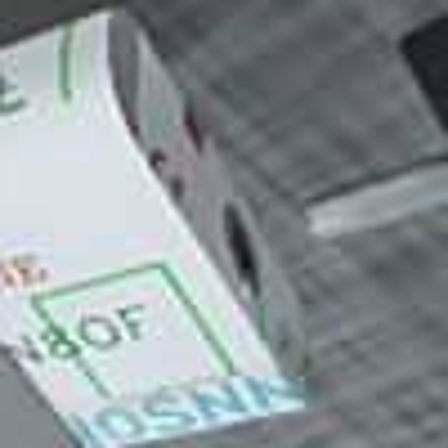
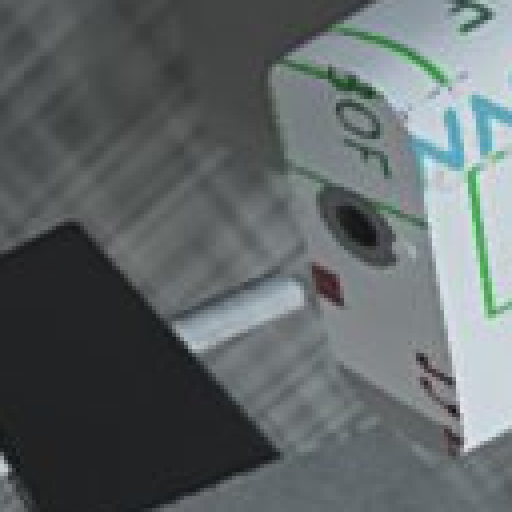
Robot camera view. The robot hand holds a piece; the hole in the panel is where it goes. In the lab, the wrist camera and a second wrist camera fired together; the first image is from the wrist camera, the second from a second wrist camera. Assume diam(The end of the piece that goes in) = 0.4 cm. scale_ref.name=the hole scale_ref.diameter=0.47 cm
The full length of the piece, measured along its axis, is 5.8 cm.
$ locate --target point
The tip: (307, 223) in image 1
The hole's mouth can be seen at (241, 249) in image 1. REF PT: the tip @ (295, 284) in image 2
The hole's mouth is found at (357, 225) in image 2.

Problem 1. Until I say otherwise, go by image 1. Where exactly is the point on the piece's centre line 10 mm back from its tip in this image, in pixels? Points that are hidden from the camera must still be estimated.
(420, 185)
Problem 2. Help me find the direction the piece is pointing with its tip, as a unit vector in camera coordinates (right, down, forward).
[-0.87, 0.36, 0.33]
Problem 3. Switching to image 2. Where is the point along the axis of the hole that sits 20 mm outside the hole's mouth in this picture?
(151, 343)
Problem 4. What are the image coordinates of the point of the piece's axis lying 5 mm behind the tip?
(239, 309)
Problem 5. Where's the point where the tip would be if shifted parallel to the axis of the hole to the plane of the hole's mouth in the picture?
(366, 243)
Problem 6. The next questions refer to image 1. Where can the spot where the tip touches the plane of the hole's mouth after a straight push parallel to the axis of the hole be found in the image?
(234, 243)
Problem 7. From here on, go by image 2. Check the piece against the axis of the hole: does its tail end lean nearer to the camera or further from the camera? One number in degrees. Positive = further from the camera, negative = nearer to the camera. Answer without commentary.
3
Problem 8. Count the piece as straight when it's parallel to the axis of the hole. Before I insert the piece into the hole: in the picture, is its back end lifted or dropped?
Lifted
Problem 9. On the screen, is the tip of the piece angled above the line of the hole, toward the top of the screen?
No
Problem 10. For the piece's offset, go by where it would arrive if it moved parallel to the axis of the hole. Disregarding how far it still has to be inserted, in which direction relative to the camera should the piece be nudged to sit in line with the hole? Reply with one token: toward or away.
toward
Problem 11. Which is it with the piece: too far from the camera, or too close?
Too far from the camera, 1 mm.
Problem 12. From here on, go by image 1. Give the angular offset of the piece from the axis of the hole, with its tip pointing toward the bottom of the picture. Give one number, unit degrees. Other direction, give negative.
3
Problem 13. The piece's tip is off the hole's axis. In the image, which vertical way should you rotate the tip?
Up
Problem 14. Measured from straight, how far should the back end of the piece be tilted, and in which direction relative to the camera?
6°, toward the camera
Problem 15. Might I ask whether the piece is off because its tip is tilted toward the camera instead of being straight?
Yes
